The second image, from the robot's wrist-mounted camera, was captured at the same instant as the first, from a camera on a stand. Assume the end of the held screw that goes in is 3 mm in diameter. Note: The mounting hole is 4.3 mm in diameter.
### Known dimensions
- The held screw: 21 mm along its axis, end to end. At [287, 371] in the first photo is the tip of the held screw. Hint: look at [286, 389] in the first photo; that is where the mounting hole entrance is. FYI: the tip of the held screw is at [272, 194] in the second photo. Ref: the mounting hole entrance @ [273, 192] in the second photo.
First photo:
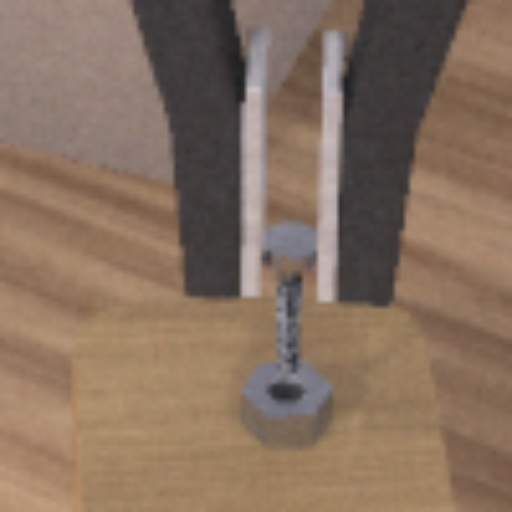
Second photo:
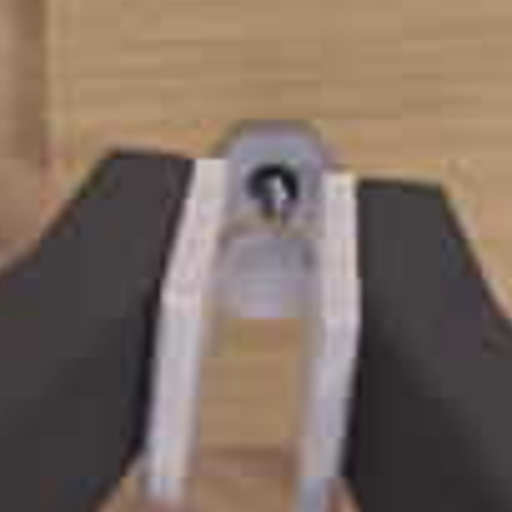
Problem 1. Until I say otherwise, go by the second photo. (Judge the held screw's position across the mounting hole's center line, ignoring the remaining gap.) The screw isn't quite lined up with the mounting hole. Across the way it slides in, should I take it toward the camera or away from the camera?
away

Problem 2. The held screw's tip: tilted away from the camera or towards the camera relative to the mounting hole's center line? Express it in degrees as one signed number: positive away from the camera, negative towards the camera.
0.0

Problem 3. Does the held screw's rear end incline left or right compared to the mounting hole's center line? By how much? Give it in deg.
0.0°

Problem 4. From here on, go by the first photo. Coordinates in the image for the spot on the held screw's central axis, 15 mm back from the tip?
[289, 280]

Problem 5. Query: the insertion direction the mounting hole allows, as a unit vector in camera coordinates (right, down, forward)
[0.05, 0.80, 0.59]

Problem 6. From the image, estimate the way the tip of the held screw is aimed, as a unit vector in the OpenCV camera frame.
[0.05, 0.80, 0.59]

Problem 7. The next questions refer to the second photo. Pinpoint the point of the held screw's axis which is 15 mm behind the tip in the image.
[266, 247]

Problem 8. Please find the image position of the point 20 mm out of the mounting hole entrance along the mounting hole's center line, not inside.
[265, 263]

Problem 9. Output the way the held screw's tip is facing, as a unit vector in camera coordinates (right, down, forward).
[0.03, -0.15, 0.99]

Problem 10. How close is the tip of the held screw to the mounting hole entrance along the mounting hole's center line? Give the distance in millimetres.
3.7 mm

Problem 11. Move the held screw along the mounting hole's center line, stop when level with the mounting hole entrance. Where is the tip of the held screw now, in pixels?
[274, 183]

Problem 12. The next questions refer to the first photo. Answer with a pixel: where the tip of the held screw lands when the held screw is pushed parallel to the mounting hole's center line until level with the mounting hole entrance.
[286, 393]
